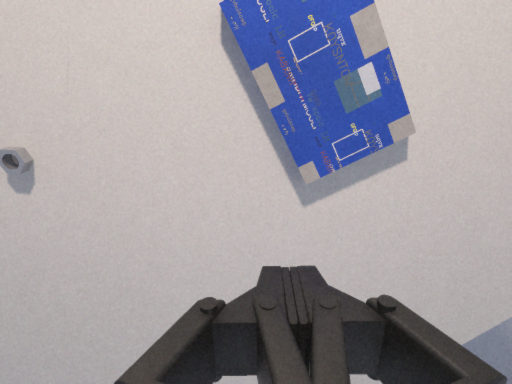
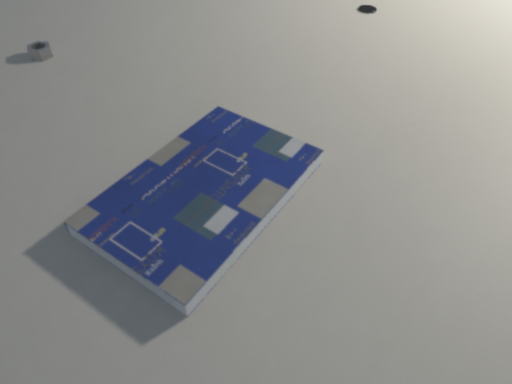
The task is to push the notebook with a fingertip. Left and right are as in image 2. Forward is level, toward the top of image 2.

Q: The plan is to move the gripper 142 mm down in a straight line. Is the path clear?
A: Yes.
